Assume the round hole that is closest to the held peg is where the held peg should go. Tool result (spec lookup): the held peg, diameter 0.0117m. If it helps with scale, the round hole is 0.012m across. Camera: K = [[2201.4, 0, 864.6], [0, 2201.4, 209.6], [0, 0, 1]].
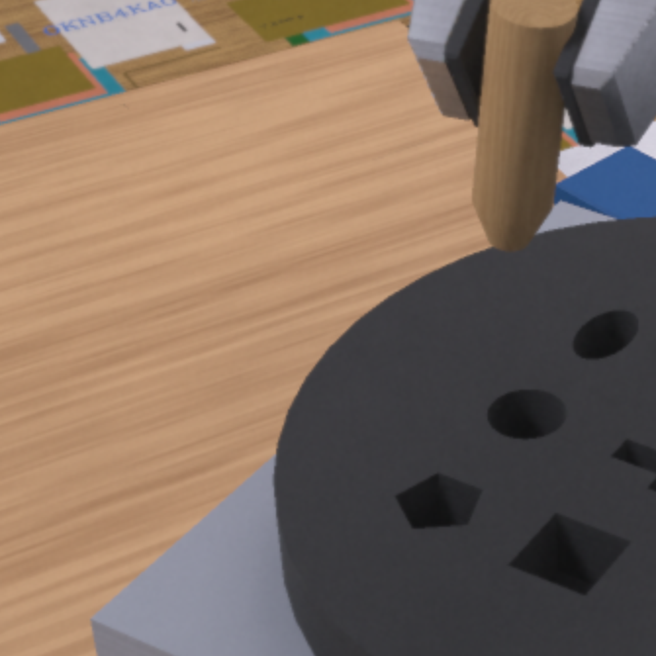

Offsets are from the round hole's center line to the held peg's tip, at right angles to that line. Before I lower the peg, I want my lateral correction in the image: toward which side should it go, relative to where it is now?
The right.
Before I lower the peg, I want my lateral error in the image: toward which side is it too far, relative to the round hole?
The left.
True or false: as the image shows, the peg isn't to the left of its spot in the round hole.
False
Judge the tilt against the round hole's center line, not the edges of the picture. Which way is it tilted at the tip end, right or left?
left
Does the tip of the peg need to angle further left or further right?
Further right
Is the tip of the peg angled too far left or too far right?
Too far left
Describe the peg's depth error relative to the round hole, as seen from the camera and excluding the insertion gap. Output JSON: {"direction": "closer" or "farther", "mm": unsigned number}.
{"direction": "farther", "mm": 4.6}
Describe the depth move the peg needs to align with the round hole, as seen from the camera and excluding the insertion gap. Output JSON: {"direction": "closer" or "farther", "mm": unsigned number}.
{"direction": "closer", "mm": 4.6}
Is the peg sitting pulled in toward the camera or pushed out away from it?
Pushed out away from the camera, 4.6 mm.
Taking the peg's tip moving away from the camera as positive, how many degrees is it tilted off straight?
4°
